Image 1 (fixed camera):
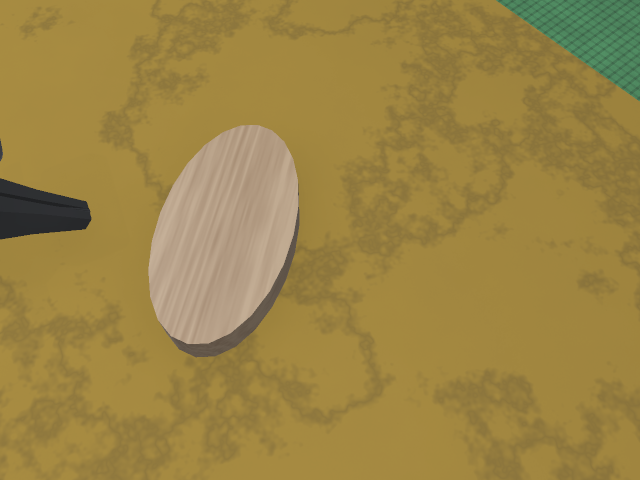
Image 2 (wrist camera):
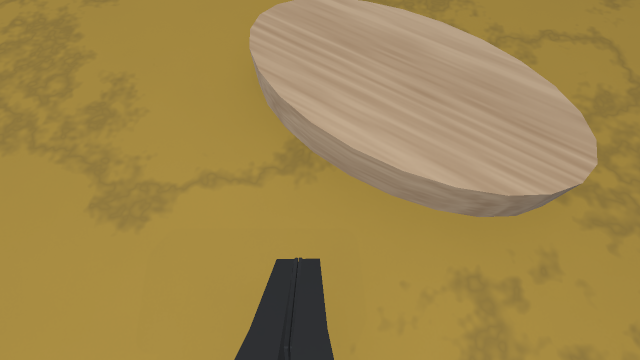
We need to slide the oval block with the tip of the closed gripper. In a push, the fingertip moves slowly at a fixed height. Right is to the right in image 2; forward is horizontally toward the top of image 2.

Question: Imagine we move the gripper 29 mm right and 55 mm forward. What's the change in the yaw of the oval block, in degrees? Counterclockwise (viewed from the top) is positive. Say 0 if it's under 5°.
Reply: 0
